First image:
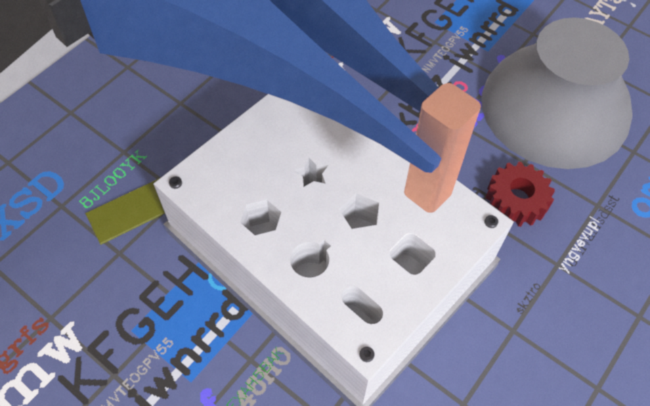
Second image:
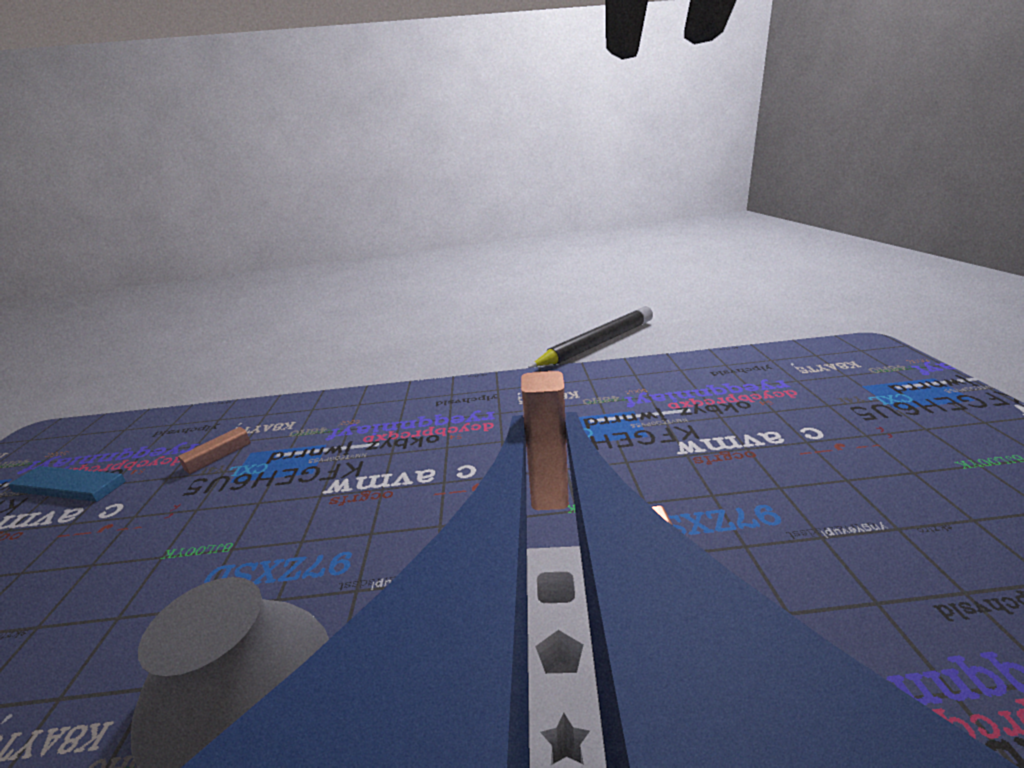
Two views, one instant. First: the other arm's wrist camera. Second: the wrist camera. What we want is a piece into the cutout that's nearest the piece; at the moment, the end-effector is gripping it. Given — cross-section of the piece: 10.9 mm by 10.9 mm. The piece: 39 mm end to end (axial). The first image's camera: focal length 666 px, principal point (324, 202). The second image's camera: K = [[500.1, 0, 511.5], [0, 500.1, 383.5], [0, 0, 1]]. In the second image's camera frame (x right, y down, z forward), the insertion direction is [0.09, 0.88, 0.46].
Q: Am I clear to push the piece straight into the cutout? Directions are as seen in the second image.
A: Yes. It's lined up and straight, so push it straight in.
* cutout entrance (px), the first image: (412, 253)
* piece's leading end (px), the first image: (428, 191)
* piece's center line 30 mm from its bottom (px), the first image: (445, 127)
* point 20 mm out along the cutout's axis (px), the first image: (420, 224)
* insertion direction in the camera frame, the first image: [-0.01, 0.51, 0.86]
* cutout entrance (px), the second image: (555, 586)
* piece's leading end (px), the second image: (549, 497)
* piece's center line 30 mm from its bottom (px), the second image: (544, 409)
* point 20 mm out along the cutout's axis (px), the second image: (552, 542)
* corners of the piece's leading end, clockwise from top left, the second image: (530, 486), (566, 484), (569, 508), (531, 510)
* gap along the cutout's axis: 39 mm
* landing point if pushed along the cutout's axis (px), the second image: (555, 588)
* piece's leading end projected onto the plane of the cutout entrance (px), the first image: (411, 252)

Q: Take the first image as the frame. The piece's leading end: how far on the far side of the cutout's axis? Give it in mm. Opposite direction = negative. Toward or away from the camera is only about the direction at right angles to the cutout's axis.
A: 0
